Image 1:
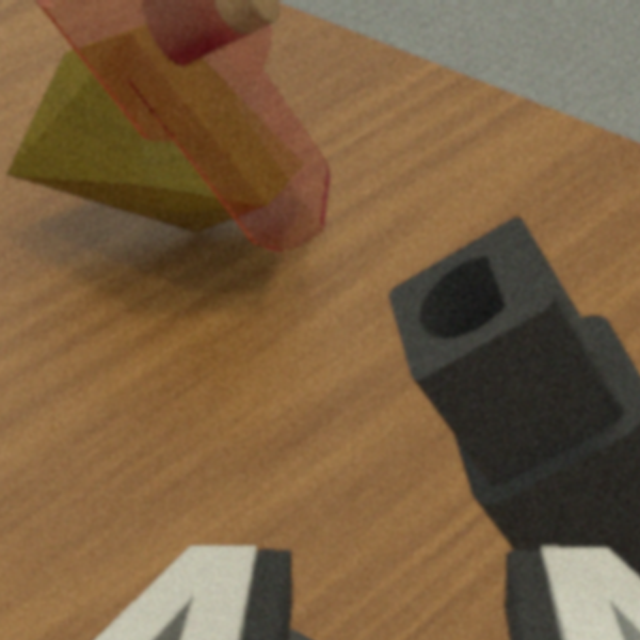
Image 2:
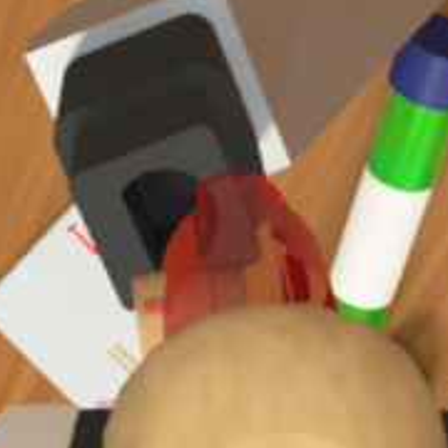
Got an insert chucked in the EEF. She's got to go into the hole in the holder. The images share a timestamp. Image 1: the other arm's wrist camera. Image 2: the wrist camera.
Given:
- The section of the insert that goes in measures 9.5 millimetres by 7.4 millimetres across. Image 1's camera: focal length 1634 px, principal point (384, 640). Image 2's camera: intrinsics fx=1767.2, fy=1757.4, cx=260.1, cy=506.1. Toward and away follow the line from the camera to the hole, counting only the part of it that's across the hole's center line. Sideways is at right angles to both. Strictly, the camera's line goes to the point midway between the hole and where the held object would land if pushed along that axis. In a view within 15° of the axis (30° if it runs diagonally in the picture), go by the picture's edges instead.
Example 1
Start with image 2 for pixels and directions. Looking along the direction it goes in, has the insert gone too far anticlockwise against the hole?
No
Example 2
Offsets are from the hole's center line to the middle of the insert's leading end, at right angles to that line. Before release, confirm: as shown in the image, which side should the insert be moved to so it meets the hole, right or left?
Left
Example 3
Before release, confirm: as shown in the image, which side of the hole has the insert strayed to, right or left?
Right
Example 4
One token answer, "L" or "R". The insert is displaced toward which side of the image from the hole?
R
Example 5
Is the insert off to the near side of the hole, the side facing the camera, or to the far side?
near
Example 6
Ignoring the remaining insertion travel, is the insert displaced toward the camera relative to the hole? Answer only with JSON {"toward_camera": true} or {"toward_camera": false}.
{"toward_camera": true}
